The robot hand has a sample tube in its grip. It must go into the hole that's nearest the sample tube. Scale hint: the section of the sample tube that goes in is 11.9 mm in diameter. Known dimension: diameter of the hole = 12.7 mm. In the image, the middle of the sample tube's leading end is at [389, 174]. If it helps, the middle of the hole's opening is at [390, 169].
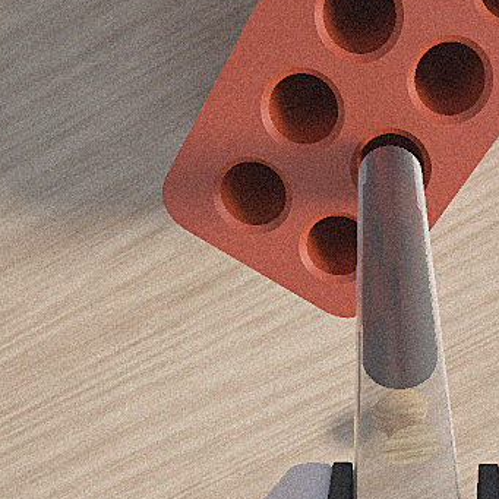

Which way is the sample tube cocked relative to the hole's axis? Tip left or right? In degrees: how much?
left, 2.7 degrees
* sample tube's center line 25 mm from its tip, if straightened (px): [386, 224]
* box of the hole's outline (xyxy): [357, 135, 424, 202]
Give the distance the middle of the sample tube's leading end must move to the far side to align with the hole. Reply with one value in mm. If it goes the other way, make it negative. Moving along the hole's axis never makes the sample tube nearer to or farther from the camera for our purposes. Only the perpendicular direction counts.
-0.2
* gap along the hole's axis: 2.3 mm
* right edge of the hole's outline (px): [424, 171]
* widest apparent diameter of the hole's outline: 68 px
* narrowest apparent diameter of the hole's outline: 66 px
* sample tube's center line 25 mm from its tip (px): [393, 238]
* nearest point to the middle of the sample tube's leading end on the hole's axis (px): [390, 173]
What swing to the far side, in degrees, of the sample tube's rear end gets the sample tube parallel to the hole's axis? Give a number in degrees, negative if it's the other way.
-5.5
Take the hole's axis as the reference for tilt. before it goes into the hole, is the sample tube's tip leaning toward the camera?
yes
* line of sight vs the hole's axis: 17.9 degrees
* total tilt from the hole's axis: 6.1 degrees
